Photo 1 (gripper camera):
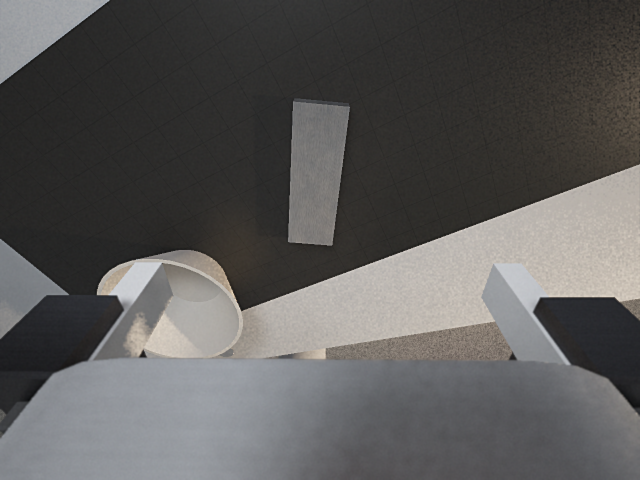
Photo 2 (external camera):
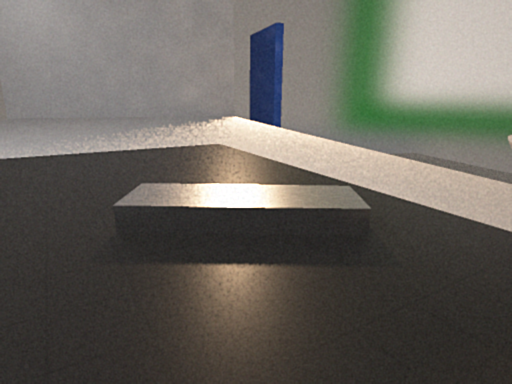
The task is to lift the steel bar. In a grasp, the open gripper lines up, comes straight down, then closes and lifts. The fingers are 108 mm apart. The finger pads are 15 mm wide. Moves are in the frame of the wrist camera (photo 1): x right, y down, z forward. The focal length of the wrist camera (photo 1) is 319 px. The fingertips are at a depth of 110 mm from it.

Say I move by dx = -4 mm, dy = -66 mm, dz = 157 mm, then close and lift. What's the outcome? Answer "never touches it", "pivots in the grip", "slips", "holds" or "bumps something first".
holds

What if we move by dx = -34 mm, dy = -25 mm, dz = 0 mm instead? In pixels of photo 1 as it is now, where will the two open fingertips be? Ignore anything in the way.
(71, 203) and (385, 203)

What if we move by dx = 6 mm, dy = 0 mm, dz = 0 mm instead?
(188, 276) and (503, 277)

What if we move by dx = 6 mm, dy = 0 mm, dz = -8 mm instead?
(176, 279) and (518, 280)

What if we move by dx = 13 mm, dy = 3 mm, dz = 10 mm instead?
(217, 282) and (506, 283)

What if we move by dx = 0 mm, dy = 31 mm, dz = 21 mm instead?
(194, 345) and (457, 347)

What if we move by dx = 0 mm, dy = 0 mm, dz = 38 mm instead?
(208, 267) and (441, 267)

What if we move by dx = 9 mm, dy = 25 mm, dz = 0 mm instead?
(196, 350) and (512, 352)
